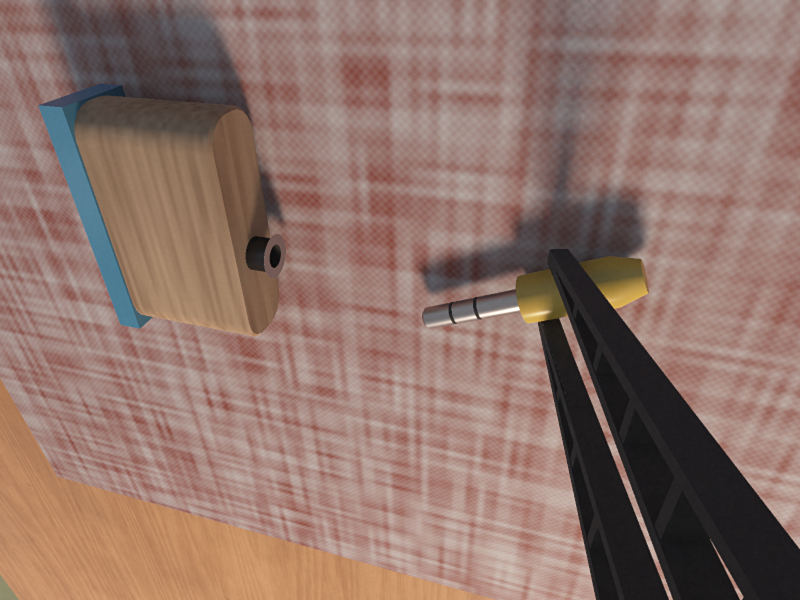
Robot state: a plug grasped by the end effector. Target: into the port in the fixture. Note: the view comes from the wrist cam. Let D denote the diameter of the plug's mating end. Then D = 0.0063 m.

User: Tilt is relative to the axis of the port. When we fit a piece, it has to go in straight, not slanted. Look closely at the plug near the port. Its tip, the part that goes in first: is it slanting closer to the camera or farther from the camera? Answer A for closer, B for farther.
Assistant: B
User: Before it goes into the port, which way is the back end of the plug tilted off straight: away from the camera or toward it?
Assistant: The back end is tilted 16° toward the camera.
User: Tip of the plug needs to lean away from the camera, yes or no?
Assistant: No
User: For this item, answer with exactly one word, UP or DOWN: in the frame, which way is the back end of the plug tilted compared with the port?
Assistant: UP
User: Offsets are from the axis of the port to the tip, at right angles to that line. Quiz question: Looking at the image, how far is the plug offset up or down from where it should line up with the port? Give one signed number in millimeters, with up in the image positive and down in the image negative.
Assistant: -11.0 mm
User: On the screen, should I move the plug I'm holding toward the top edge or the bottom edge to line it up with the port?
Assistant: top
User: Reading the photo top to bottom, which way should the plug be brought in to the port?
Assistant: Toward the top
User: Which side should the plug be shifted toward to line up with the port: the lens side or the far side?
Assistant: the lens side
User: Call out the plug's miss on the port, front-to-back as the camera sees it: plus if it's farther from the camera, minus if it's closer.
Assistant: +13.3 mm
